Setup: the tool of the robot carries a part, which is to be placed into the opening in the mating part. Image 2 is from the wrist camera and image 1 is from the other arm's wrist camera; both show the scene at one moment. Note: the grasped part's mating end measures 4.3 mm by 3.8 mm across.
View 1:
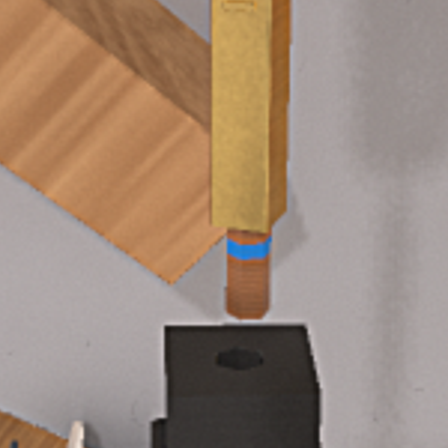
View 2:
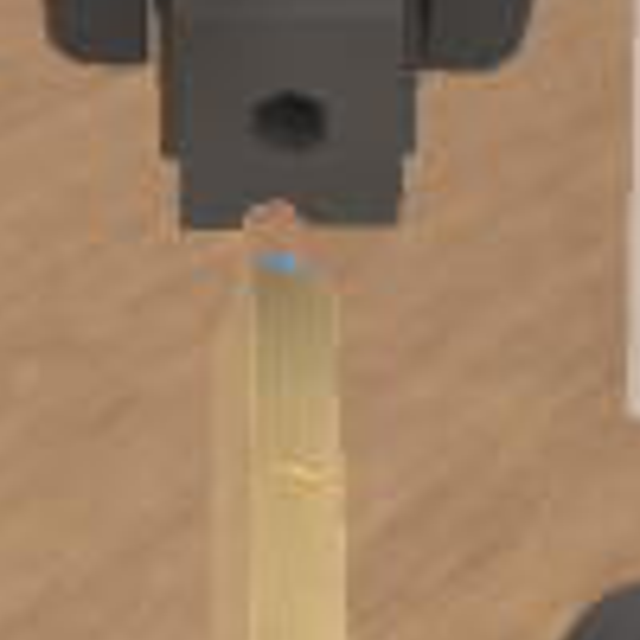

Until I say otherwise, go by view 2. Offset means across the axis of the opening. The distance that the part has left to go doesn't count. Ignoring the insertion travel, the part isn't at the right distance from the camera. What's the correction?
Bring it closer to the camera.
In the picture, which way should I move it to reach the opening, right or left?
right
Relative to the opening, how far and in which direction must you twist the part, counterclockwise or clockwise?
Twist it 22° counterclockwise.
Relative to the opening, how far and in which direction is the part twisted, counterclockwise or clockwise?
It's twisted 22° clockwise.
